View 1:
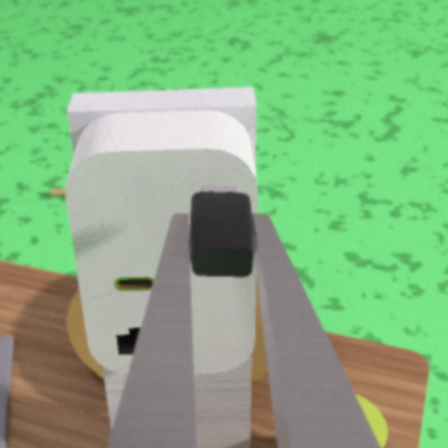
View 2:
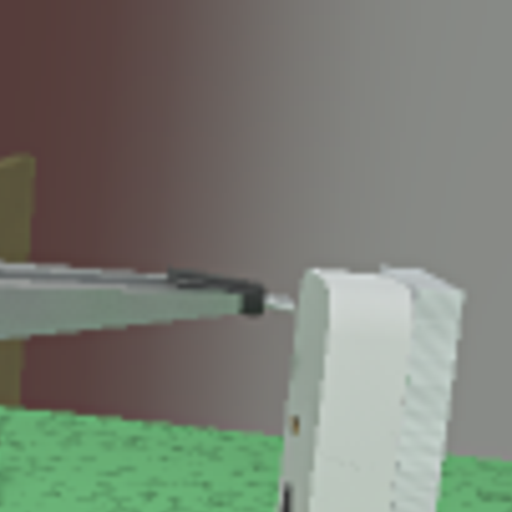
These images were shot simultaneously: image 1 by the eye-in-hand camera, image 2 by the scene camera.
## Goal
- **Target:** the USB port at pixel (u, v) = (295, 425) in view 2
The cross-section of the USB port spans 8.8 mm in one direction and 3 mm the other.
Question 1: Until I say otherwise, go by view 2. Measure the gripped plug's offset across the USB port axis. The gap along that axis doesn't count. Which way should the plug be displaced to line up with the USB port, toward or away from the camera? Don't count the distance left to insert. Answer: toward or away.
away

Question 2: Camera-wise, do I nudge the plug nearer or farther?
farther

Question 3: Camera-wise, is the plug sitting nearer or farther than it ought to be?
nearer

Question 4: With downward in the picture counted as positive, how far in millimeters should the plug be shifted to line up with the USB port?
+26.8 mm

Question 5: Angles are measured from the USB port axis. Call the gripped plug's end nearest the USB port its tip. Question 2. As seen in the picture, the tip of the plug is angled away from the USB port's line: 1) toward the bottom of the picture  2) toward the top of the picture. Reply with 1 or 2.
1
